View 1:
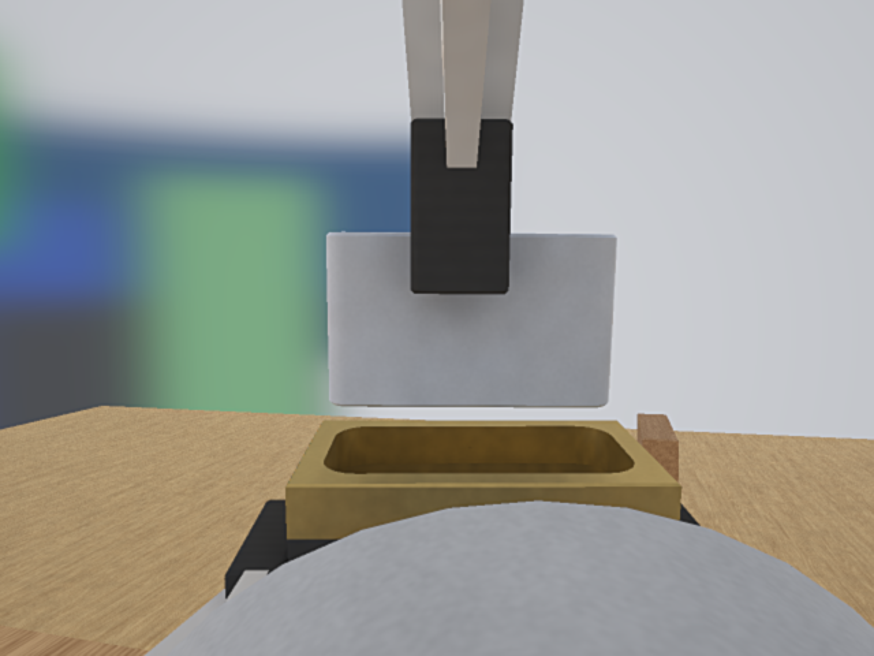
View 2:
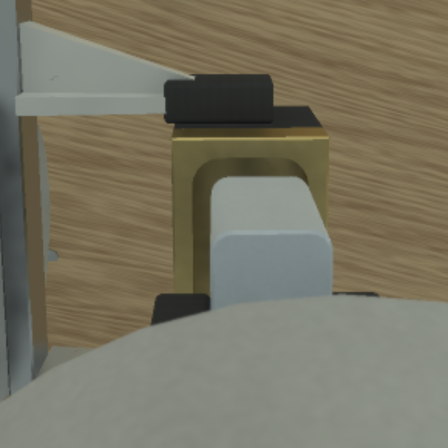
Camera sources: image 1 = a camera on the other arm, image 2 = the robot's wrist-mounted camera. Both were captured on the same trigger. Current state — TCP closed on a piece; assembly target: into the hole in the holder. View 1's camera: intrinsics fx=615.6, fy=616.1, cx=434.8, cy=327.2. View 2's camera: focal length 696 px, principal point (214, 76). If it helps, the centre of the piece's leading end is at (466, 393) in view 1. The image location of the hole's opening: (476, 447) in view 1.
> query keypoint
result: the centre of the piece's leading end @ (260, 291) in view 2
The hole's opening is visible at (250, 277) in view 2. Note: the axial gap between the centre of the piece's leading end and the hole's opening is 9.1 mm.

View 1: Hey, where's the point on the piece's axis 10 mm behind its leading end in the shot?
(467, 334)
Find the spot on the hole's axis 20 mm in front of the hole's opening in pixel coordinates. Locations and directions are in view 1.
(477, 330)
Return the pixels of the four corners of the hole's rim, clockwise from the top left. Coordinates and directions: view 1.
(339, 426), (603, 425), (645, 473), (317, 473)
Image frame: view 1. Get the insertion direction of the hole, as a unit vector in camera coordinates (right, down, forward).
[0.00, 0.99, 0.16]
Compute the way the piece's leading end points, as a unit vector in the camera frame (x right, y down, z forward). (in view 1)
[-0.01, 0.99, 0.16]
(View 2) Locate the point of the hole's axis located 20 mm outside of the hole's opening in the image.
(256, 328)
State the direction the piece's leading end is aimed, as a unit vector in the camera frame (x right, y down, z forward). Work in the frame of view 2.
[0.00, -0.16, 0.99]
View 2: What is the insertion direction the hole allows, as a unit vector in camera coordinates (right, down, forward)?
[0.00, -0.15, 0.99]
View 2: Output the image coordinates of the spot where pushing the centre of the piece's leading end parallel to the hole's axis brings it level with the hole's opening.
(257, 270)
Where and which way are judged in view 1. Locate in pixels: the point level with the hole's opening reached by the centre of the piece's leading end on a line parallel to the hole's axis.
(466, 444)
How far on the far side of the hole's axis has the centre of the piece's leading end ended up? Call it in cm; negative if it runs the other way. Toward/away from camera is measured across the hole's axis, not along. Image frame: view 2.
-0.14
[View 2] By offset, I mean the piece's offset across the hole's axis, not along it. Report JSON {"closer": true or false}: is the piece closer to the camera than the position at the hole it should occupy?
{"closer": true}
